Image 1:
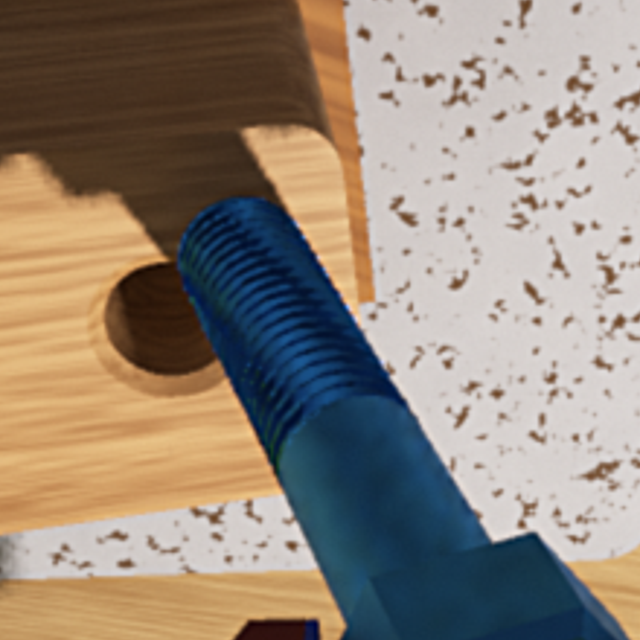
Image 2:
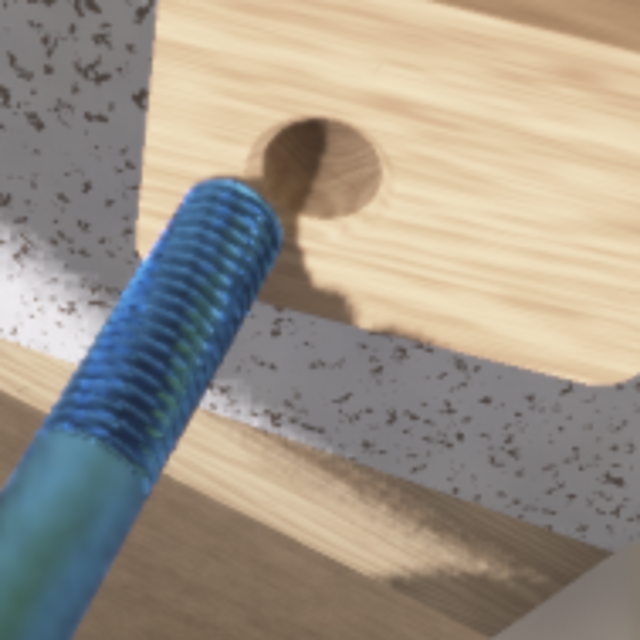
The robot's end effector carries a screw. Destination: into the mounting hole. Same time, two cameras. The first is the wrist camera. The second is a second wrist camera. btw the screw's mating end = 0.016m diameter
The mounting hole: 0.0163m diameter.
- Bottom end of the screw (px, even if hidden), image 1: (240, 254)
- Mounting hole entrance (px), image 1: (170, 328)
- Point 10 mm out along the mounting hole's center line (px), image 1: (172, 368)
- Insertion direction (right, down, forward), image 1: [-0.20, -0.64, 0.74]
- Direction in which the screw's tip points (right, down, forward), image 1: [-0.37, -0.62, 0.70]
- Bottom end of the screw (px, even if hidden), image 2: (232, 224)
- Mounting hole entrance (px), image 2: (318, 181)
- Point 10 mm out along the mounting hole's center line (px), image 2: (306, 234)
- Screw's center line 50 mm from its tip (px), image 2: (79, 488)
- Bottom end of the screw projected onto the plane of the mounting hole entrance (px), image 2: (234, 217)
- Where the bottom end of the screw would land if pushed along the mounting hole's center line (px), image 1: (239, 248)

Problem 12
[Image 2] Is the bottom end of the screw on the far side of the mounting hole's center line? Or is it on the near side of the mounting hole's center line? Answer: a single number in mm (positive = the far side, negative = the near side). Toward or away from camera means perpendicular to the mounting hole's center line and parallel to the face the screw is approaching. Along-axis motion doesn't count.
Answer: 9.8

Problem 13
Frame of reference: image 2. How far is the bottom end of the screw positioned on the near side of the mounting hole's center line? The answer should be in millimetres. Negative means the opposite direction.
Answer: -9.8

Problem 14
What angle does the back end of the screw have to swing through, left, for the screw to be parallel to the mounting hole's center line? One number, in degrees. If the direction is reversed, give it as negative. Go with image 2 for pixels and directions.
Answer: -10

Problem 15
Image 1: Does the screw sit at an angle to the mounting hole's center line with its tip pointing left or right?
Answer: Left
